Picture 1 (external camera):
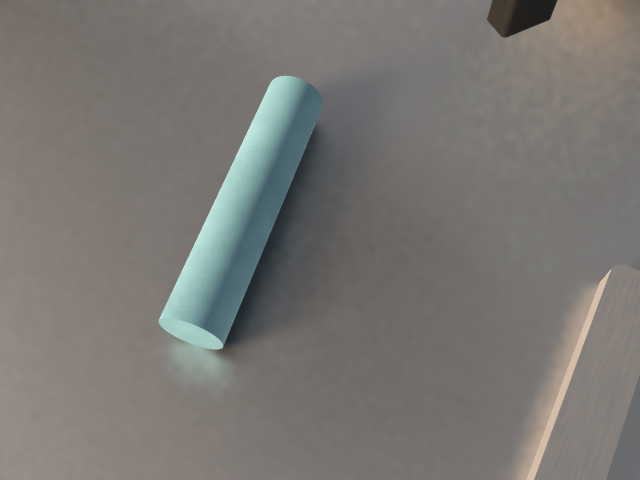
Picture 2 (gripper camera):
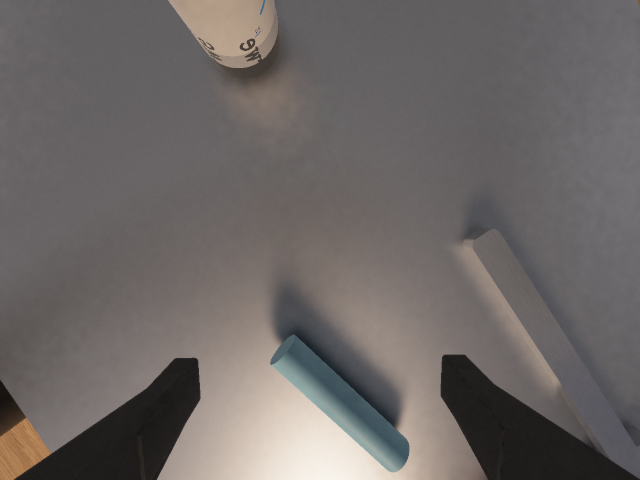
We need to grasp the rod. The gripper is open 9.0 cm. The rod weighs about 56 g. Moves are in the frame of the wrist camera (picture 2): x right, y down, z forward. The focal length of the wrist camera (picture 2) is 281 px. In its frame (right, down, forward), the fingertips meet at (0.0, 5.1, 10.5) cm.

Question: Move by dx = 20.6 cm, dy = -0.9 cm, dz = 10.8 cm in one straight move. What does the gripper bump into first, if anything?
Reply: The wrench

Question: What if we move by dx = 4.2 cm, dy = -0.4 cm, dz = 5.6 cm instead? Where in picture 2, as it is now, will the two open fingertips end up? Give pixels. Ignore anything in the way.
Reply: (314, 324) and (471, 322)

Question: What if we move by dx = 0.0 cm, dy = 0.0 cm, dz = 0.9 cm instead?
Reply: (209, 368) and (431, 366)

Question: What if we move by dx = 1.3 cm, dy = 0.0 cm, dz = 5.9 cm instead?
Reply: (265, 328) and (419, 326)
